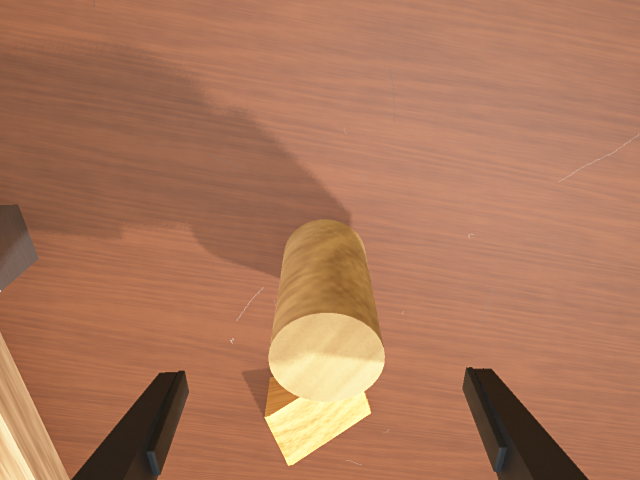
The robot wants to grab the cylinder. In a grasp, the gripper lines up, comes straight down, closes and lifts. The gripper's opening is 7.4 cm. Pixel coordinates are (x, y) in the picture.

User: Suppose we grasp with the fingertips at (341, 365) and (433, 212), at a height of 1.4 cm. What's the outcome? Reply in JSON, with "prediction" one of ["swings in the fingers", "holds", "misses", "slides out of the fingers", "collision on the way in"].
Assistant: {"prediction": "slides out of the fingers"}
